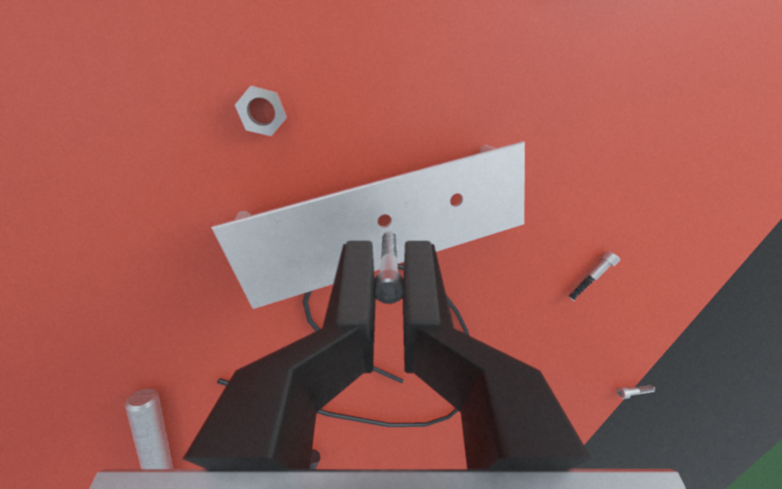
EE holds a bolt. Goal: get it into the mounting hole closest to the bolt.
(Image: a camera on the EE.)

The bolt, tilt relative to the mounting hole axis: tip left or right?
right
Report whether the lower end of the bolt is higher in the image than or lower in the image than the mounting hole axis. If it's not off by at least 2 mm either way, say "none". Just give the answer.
lower
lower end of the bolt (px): (389, 237)
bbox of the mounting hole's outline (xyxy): [377, 214, 391, 228]
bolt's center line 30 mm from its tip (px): (388, 289)
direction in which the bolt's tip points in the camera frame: [0.00, -0.45, 0.89]
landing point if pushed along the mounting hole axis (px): (384, 229)
